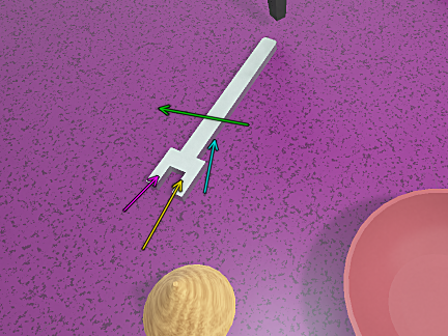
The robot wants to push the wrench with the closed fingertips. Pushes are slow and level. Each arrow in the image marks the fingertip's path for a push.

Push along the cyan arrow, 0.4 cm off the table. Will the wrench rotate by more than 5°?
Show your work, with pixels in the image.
The push goes from (204, 192) to (214, 140).
In the image, it goes mostly up.
The center of mass is at (218, 115).
The push's line passes through the center of mass.
Pushing up, through the center of mass, slides it with almost no turn.
Answer: No
